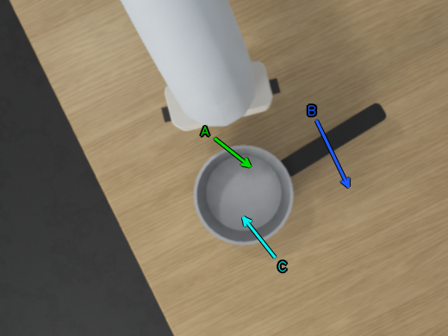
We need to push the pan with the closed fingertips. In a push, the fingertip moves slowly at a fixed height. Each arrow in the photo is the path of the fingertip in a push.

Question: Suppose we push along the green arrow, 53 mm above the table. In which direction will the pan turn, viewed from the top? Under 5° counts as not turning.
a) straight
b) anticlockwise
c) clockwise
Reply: c

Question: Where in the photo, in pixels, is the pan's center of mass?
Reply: (250, 189)

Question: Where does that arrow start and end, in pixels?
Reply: From (215, 138) to (249, 166)
